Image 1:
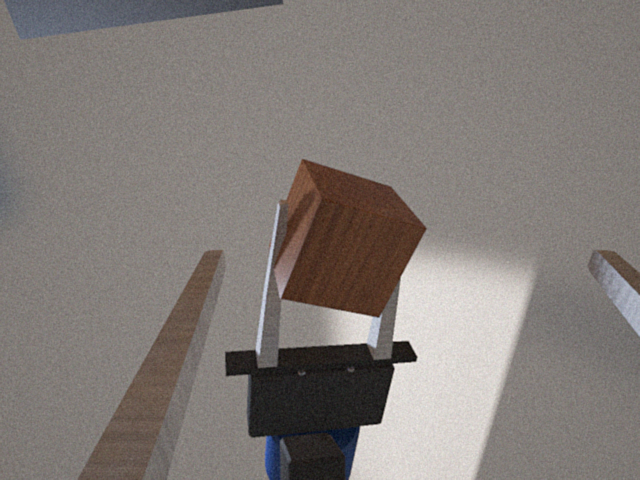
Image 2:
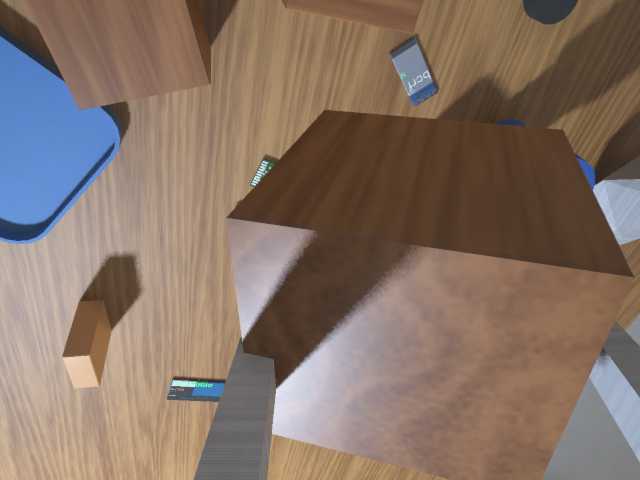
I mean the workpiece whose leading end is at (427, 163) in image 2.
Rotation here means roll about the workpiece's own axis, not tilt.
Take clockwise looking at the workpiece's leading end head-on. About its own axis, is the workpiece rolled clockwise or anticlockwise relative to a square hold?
Clockwise
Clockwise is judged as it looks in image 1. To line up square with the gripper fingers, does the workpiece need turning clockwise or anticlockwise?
Anticlockwise
